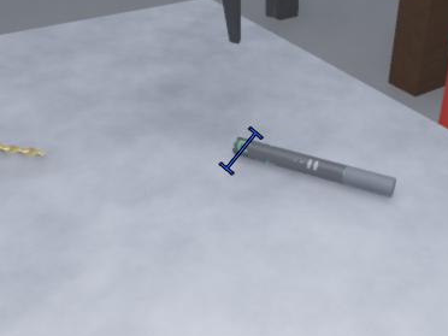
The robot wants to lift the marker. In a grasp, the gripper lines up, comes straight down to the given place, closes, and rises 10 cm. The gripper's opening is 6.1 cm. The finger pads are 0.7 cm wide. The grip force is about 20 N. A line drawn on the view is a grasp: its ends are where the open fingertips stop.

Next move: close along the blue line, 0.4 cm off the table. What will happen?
It's held firmly, and lifts cleanly.
